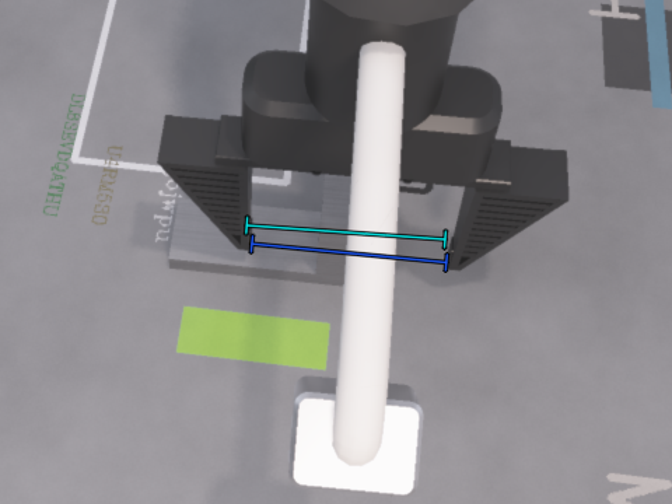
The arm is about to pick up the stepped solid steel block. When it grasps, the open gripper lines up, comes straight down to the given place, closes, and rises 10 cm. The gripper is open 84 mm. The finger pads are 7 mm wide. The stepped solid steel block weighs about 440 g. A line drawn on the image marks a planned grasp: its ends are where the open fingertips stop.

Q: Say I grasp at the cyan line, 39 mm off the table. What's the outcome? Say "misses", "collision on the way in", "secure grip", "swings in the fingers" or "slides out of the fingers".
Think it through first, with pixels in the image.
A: Open fingertips: [246, 225] and [445, 239]
Way in: clear.
The fingers overlap it by 13 mm from their tips.
Width at the pads: 22 mm
Once gripped, the pads press on it head-on.
Weight: about 440 g
Center of mass: [311, 231], 18 mm horizontally from the middle of where it's gripped
The pads can hold that.
Answer: secure grip
